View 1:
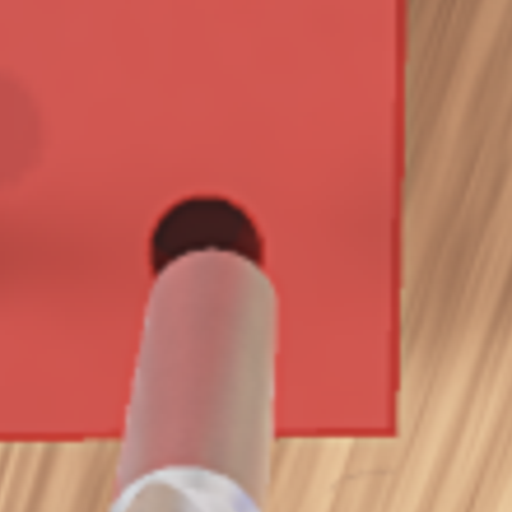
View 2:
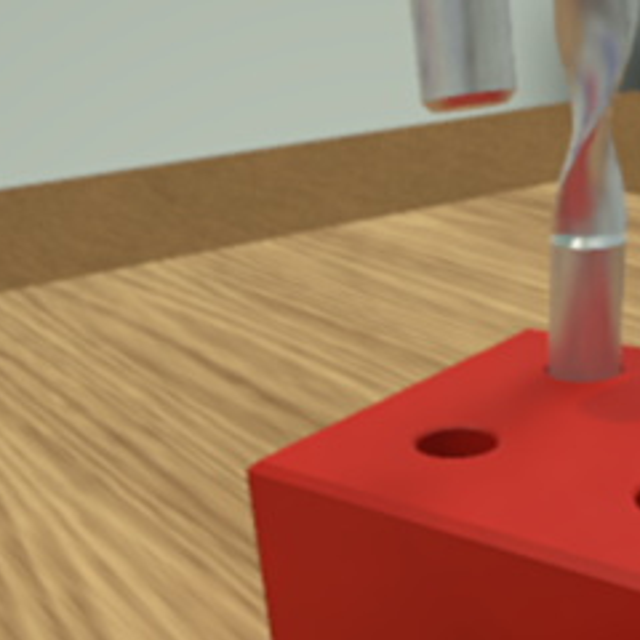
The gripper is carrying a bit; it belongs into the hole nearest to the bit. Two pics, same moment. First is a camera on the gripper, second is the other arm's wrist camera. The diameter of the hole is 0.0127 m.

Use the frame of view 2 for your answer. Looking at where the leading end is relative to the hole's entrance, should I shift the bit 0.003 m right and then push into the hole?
No. That move goes the wrong way. Swing the bit's tail end 4.7° right and 10.5° towards the camera, pivoting on its leading end. Shift the bit 0.003 m left. Then slide it straight in.
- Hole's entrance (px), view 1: (205, 252)
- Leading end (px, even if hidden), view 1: (213, 306)
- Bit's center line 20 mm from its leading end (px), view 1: (203, 387)
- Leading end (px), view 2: (469, 107)
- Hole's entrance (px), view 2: (456, 440)
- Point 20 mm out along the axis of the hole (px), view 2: (451, 308)
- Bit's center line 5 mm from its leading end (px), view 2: (465, 64)
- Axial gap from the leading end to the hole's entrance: 0.046 m
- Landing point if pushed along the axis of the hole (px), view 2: (477, 440)
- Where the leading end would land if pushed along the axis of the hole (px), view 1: (191, 228)
